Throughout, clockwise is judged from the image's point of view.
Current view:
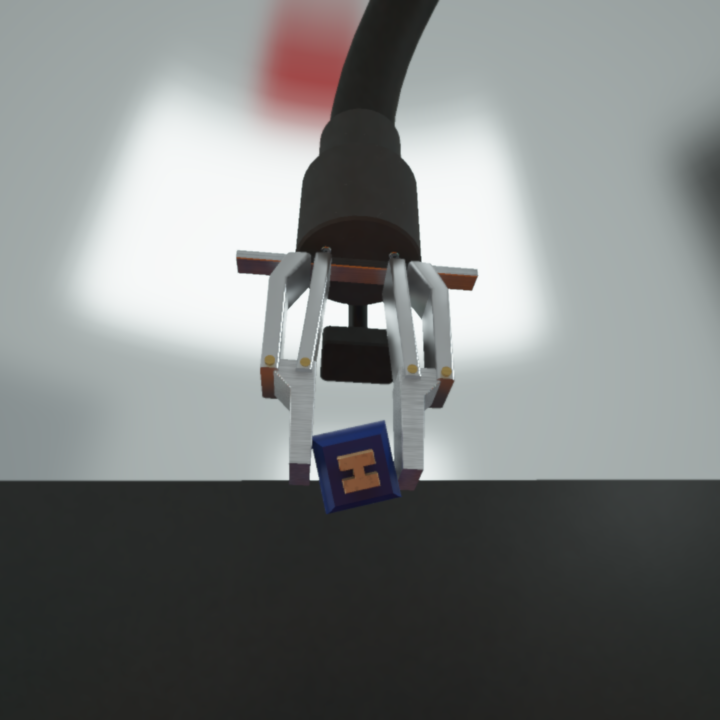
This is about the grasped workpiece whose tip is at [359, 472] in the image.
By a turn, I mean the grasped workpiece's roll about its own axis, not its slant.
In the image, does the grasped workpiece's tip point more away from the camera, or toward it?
toward

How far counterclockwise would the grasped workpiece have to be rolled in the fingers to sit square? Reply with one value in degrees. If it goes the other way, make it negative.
-16

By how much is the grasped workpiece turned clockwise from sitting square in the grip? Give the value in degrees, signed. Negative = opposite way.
-16
